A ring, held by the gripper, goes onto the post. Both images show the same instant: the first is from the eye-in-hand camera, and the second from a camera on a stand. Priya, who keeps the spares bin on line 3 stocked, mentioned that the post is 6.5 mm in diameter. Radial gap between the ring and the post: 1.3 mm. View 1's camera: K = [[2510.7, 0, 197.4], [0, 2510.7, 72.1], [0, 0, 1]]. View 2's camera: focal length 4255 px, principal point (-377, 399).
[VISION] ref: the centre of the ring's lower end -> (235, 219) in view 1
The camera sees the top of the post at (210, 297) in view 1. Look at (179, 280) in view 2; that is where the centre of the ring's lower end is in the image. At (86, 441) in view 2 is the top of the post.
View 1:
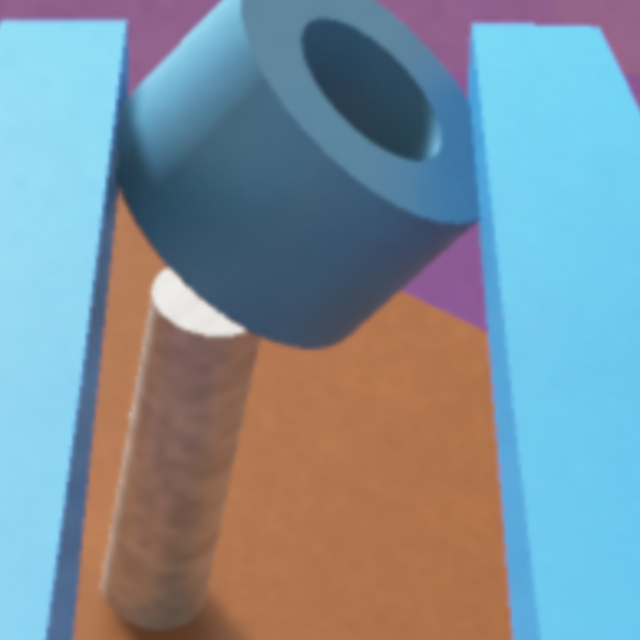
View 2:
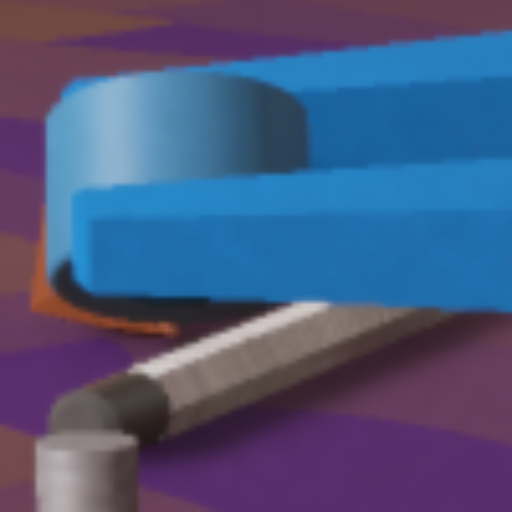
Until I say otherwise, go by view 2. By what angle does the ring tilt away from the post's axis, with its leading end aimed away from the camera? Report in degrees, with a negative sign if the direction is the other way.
-30
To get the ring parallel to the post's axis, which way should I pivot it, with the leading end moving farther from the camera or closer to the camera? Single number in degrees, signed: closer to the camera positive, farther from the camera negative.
-30
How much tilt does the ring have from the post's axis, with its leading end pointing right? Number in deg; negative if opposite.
0
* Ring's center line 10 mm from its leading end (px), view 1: (359, 100)
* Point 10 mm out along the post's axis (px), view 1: (237, 155)
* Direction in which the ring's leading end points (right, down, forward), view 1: [-0.62, 0.63, 0.47]
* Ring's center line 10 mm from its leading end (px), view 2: (176, 135)
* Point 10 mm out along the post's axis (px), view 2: (83, 288)
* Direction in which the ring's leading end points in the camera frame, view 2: [-0.02, 0.95, -0.33]
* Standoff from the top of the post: 10.3 mm
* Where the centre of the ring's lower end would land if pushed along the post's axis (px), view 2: (182, 439)
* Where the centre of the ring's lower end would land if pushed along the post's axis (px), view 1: (206, 368)
